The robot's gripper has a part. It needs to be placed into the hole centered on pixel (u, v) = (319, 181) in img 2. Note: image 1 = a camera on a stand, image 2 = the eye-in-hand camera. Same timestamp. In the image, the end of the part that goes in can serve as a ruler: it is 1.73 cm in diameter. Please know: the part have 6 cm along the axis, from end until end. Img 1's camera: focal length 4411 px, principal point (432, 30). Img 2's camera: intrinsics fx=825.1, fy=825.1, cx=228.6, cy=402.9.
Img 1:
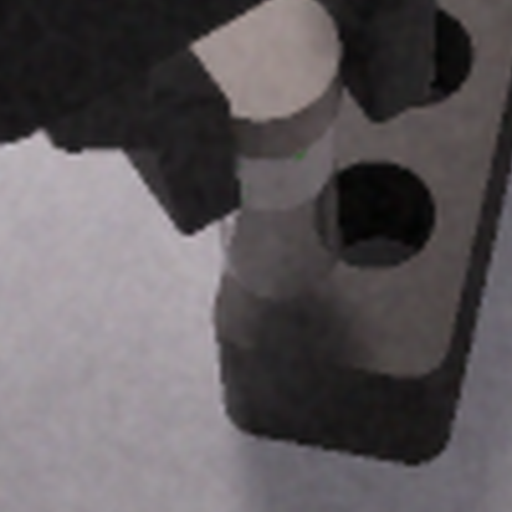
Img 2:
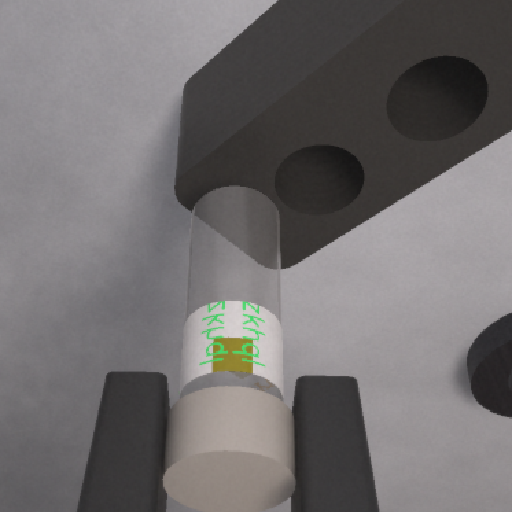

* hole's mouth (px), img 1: (374, 214)
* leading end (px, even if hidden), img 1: (280, 248)
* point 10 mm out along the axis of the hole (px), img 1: (373, 183)
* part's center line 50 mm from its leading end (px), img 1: (265, 84)
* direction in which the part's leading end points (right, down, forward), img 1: [0.01, 0.48, 0.87]
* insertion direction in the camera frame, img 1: [0.01, 0.48, 0.87]
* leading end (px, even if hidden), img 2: (235, 216)
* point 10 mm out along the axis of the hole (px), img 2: (321, 216)
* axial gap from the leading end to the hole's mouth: 10 mm
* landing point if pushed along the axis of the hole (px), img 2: (236, 183)
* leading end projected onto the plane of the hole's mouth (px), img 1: (283, 276)

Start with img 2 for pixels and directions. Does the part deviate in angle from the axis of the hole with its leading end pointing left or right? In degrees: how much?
0.0 deg

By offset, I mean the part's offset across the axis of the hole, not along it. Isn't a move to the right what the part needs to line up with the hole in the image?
Yes

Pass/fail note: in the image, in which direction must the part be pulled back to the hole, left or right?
Right
